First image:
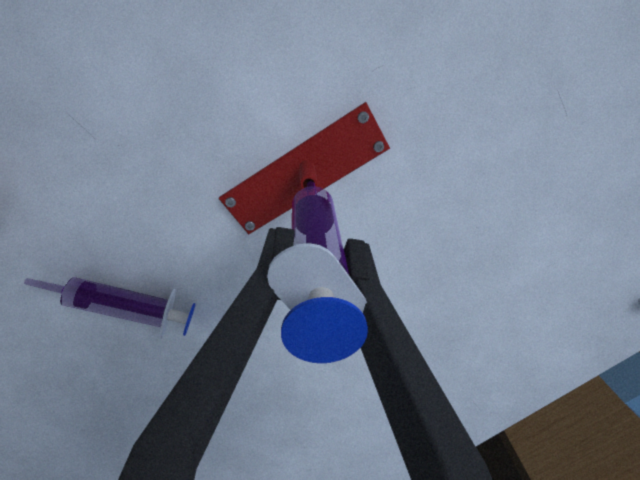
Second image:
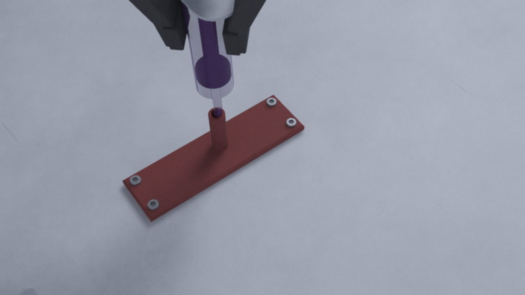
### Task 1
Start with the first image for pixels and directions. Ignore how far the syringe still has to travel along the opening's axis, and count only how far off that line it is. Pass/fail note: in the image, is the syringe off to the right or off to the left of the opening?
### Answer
Off to the right
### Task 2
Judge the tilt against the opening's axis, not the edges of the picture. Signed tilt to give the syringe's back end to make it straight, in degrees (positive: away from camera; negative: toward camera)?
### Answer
-2°
